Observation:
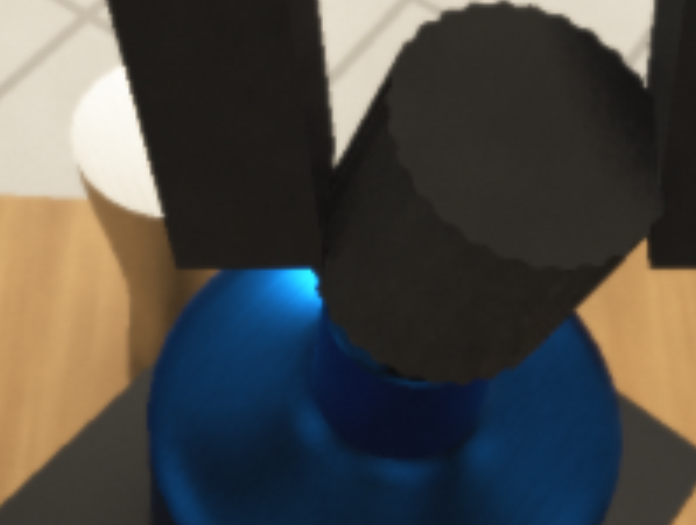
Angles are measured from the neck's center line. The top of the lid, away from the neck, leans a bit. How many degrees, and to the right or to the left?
12° to the right
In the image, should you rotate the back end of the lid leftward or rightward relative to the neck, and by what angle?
Leftward, 12°
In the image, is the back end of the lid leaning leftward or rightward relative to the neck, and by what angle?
Rightward, 12°
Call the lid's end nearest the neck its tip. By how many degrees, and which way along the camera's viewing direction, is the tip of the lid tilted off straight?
4° away from the camera
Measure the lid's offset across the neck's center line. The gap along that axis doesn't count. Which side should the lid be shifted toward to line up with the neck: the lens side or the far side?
the far side
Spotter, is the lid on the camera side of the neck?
Yes
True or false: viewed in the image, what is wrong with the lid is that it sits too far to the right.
True
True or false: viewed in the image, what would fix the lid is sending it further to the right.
False
